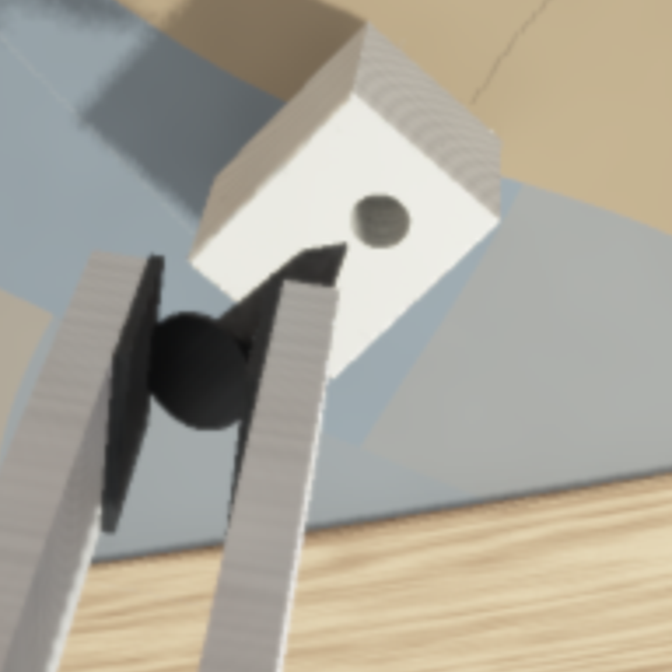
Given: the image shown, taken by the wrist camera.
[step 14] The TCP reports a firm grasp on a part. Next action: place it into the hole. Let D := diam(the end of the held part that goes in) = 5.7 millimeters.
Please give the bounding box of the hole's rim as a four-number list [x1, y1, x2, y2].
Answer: [349, 193, 410, 248]

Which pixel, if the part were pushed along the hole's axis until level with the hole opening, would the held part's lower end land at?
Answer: (353, 202)

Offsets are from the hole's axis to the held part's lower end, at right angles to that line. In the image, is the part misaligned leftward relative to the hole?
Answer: Yes

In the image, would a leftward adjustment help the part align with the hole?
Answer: No

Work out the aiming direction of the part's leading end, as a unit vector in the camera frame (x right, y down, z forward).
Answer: [0.30, -0.37, 0.88]

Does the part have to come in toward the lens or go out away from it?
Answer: out

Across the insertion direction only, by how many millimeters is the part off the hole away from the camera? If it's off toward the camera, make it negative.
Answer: -2.0 mm

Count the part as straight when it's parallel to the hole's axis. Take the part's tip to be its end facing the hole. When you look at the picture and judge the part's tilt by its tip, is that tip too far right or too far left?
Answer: The tip is too far right.

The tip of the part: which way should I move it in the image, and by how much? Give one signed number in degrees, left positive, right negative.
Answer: 20°

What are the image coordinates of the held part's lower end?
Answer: (345, 245)
